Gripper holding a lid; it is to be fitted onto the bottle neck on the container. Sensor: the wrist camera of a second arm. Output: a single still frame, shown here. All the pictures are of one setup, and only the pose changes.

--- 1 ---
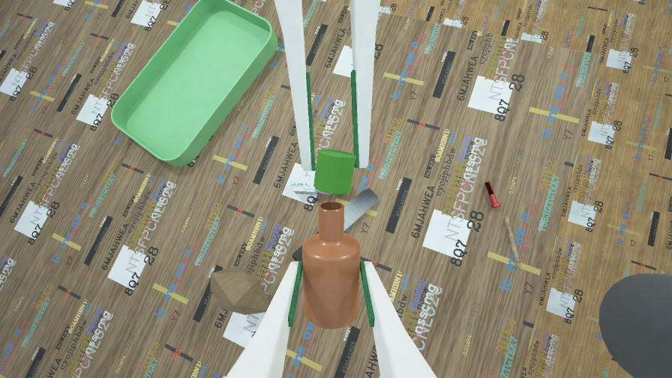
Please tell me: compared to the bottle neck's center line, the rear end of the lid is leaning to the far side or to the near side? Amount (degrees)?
Far side, 1°

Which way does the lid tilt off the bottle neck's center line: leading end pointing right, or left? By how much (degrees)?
Left, 8°

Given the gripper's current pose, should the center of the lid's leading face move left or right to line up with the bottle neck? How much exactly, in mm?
0 mm

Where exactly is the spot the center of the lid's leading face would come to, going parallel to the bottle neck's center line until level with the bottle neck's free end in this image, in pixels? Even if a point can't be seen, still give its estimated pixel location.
[331, 207]

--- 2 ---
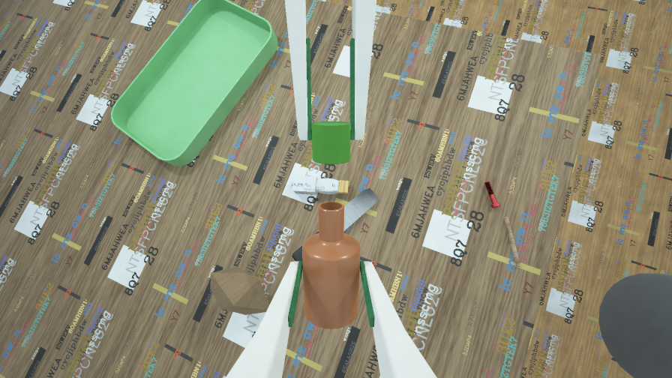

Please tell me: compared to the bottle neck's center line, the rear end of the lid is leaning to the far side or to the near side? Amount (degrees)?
0°

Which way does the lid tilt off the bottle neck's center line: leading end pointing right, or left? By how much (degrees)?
0°

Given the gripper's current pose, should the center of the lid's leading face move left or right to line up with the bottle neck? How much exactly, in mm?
0 mm

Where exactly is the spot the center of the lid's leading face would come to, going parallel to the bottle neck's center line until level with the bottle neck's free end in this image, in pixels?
[331, 205]

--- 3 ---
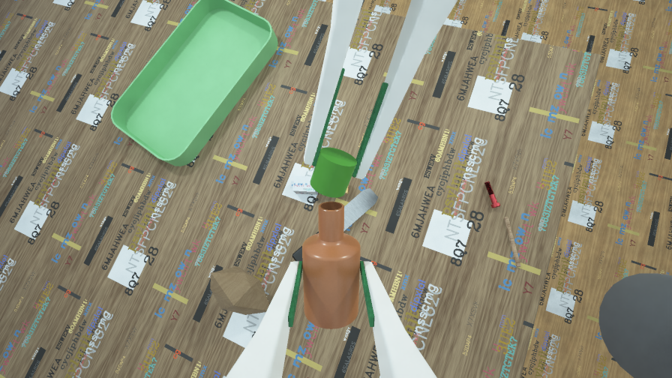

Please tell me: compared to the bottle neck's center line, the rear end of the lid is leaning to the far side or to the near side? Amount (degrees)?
Near side, 11°

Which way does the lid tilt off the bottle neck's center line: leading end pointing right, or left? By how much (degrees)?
Left, 18°

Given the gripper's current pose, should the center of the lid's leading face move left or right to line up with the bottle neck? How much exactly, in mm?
Right, 2 mm

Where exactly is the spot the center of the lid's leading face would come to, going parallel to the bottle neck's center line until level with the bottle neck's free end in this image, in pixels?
[327, 206]

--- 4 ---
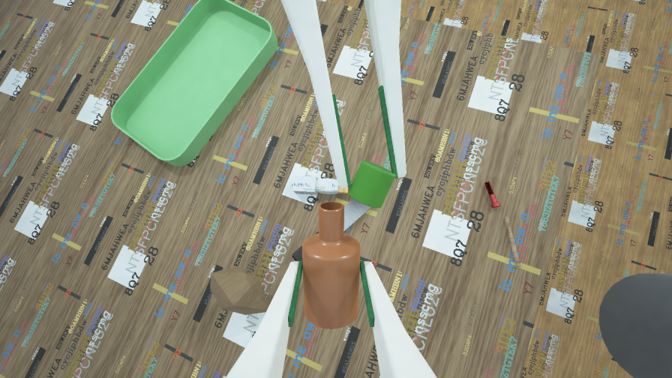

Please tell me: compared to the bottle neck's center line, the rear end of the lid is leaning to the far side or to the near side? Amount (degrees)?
Far side, 3°

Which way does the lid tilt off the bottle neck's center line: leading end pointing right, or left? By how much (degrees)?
Left, 21°

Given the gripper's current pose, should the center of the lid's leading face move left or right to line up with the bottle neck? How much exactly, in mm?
Left, 14 mm

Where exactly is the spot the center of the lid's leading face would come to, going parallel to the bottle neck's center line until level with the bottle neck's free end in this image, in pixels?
[364, 205]

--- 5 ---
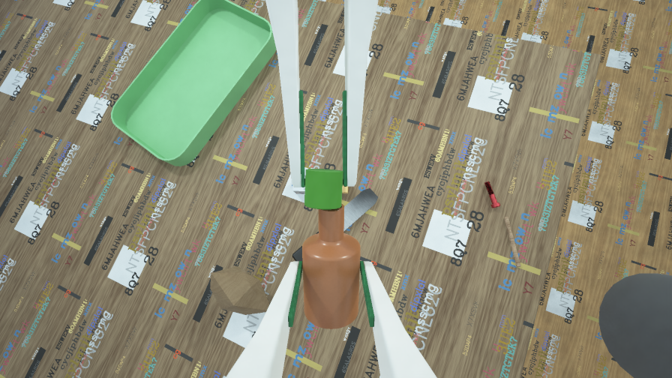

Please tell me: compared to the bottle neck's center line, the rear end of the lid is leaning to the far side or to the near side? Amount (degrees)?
Far side, 10°

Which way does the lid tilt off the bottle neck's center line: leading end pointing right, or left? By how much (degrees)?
Left, 3°

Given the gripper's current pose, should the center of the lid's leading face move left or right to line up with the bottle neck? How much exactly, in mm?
Right, 3 mm

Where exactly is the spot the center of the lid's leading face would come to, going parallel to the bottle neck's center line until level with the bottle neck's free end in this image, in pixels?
[322, 209]

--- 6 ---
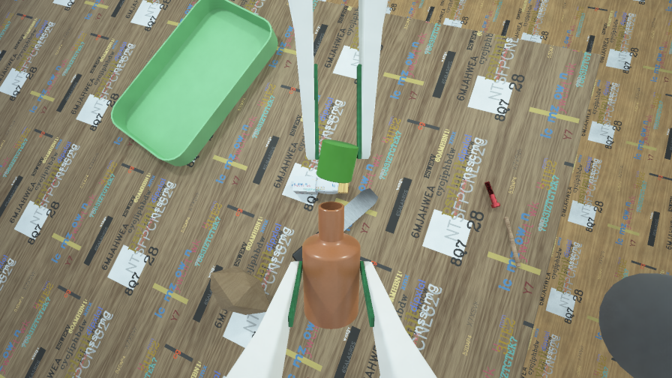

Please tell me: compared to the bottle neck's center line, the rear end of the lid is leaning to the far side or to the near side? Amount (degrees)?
Far side, 2°

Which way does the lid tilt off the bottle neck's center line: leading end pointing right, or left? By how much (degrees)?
Left, 11°

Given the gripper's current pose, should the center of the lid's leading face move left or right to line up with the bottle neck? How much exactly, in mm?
Left, 1 mm

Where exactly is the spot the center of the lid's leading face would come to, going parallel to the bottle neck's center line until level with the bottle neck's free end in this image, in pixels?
[333, 202]

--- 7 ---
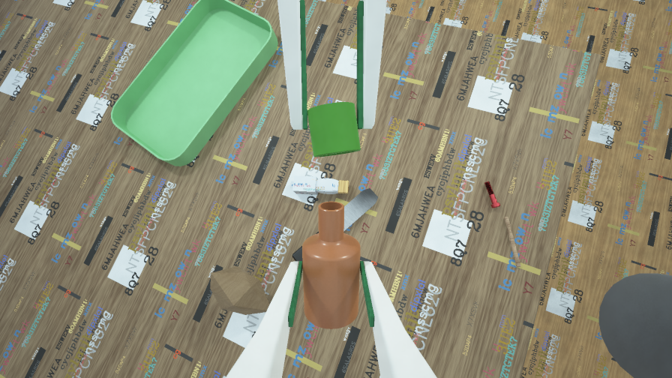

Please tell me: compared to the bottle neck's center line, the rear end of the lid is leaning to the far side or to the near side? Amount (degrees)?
Far side, 14°

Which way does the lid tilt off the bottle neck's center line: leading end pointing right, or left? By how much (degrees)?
Right, 8°

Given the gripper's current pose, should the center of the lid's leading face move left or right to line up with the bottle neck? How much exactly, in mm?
Left, 2 mm

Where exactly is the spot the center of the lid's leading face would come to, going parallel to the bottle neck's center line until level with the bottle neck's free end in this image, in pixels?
[336, 231]

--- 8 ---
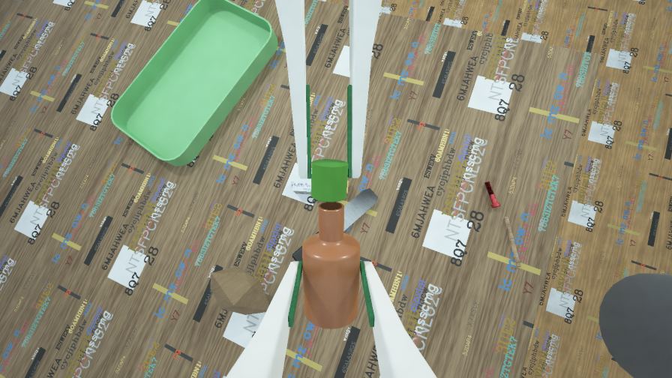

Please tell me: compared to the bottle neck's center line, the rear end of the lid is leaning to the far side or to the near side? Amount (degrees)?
Far side, 1°

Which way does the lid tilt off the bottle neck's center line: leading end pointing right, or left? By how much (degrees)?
Left, 2°

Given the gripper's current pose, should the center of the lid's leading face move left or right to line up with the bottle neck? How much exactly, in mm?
Right, 1 mm

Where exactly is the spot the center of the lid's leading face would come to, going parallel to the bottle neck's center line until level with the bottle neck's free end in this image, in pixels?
[328, 203]
